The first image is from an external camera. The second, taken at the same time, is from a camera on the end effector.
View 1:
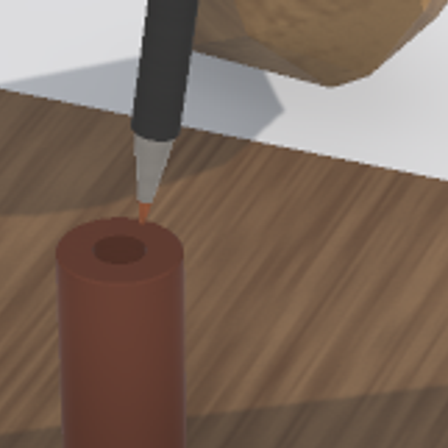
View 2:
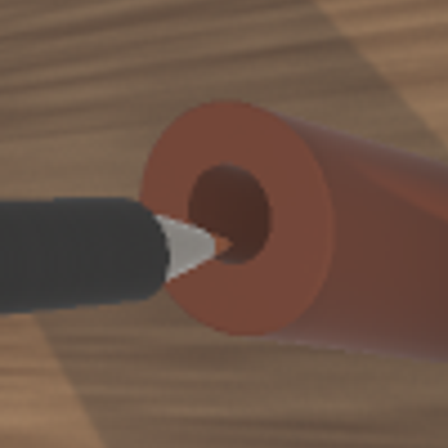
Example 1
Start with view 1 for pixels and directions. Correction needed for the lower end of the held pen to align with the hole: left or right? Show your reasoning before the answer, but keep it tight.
Leading end at (142, 222), hole at (119, 249)
Gap along the axis ≈ 4.9 mm
Pushed straight in, it lands at (142, 247)
Its miss has a component of 23.2 px right
Scale that way ≈ 5.94 px/mm
Offset = 23.2 / 5.94 = 3.9 mm
=> left
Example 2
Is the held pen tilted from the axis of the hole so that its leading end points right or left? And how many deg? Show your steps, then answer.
Leading end at (142, 222)
30 mm back along its center line: (164, 66)
If it were straight, that would be at (138, 65)
The difference has a component of 25.1 px right
At about 6.13 px/mm, that's 25.1 / 6.13 = 4.1 mm
Its tail end leans asin(4.1 / 30) = 8° that way, so its leading end points left
=> 8° left
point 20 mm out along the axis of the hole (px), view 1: (117, 147)
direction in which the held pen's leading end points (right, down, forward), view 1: [-0.19, 0.79, 0.59]
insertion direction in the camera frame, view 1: [-0.05, 0.79, 0.61]
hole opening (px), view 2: (228, 213)
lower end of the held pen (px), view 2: (226, 243)
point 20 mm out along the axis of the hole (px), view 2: (110, 187)
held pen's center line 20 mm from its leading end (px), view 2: (116, 249)
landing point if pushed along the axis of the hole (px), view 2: (253, 248)
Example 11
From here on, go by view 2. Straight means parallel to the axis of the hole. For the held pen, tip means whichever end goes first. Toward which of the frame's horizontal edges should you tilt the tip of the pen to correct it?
Toward the bottom edge
